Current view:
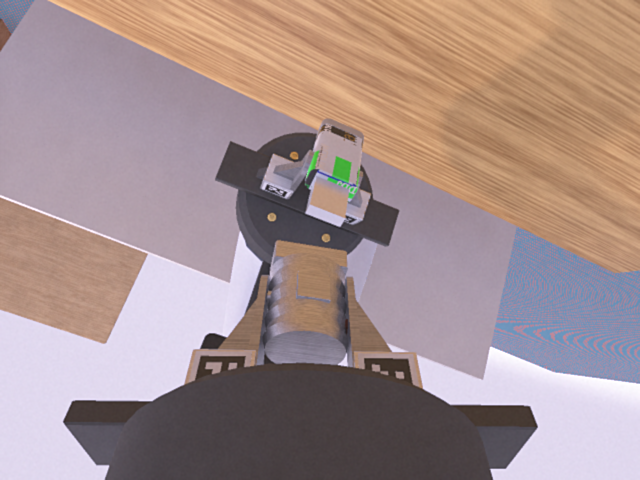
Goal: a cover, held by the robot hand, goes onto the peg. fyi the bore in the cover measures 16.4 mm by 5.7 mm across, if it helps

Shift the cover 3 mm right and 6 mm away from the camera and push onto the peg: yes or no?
No. Swing the cover's back end 7° left and 5° away from the camera, pivoting on its leading end. Turn it 10° clockwise, as seen from its back end. Then make that move, and guide it straight on.

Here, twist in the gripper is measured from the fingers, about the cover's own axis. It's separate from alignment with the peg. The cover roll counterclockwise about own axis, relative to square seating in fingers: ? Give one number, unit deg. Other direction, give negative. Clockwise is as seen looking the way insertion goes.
-11

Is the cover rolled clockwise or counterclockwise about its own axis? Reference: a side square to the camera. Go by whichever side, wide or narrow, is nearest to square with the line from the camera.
clockwise
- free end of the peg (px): [325, 215]
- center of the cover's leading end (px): [308, 260]
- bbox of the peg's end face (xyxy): [305, 204, 345, 226]
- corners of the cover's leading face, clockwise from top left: [276, 239], [347, 250], [337, 278], [270, 268]
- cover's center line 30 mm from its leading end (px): [306, 327]
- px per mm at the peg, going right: 2.4
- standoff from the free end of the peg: 31 mm
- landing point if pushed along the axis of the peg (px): [320, 203]
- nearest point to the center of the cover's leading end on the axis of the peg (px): [314, 272]
